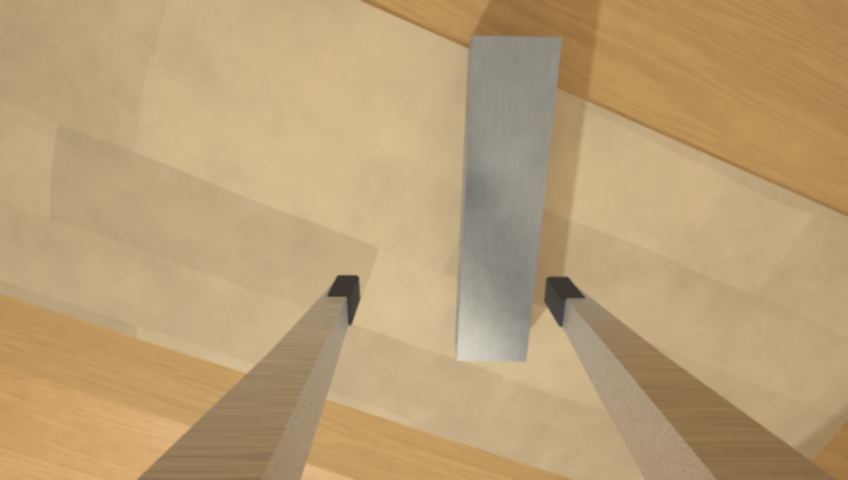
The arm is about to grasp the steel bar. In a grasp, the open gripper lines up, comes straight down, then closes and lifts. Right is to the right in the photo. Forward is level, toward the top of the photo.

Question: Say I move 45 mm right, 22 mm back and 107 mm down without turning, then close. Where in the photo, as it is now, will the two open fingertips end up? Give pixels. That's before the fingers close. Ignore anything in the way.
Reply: [460, 246] and [567, 247]

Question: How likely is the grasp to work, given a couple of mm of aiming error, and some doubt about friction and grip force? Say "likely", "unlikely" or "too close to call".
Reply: too close to call
